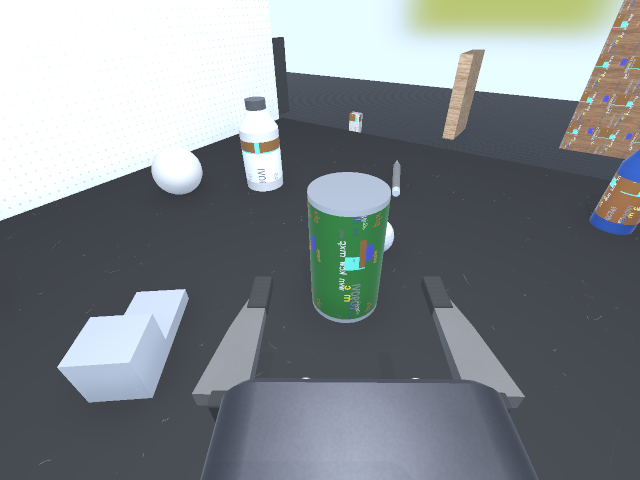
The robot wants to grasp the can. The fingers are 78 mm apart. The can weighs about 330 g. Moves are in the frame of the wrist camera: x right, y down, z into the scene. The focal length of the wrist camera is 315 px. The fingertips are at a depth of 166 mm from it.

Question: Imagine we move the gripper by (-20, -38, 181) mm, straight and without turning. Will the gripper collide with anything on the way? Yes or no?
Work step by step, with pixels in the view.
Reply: Path of the gripper's tip: (346, 280) to (314, 224)
Height above the table: 122 mm to 46 mm
After 88 mm, a finger hits the can at (375, 246).
Answer: Yes

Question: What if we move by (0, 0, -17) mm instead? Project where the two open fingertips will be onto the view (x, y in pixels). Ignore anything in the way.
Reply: (267, 285) and (432, 285)

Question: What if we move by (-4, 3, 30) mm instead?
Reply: (273, 278) and (398, 278)

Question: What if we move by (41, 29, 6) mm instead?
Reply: (350, 332) and (493, 332)

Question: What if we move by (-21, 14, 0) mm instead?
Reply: (232, 307) and (380, 307)
